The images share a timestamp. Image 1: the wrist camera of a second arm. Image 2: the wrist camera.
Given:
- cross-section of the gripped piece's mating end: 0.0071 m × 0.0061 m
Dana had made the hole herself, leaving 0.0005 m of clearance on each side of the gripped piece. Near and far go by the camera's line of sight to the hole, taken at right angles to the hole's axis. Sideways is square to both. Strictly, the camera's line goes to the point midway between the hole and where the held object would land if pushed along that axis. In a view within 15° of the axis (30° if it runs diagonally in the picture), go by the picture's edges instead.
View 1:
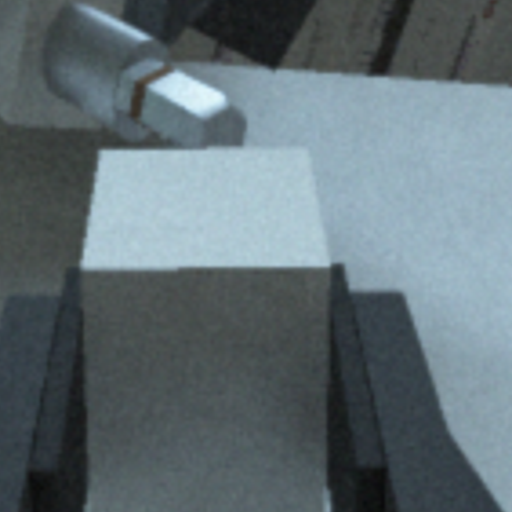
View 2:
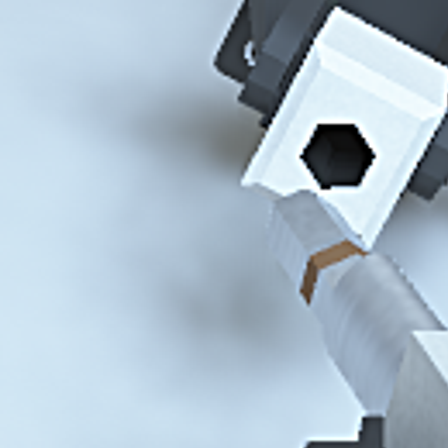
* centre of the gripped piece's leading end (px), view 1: [223, 135]
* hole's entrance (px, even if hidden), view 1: [206, 257]
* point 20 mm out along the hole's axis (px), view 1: [205, 166]
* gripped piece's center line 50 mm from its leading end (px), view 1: [7, 15]
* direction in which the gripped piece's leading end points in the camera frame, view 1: [0.52, 0.28, -0.81]
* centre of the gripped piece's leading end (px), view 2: [295, 215]
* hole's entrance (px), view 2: [337, 156]
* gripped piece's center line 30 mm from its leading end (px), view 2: [430, 406]
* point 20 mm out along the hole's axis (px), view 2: [317, 210]
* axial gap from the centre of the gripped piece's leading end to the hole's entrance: 26.4 mm
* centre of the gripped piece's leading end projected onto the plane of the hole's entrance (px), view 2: [326, 143]
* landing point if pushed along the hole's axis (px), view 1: [228, 249]

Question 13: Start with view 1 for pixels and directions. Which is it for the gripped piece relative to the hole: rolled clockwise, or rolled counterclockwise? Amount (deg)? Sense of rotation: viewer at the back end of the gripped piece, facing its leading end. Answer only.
counterclockwise, 14°

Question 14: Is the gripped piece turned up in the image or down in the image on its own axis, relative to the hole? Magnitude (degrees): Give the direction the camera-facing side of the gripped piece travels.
up, 14°

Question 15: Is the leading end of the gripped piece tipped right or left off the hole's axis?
right

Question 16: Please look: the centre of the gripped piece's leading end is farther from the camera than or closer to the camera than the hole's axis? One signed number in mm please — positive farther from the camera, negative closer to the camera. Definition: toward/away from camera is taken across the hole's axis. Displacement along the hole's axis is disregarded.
-0.6

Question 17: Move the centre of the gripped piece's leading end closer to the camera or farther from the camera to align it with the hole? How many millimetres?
farther, 0.6 mm
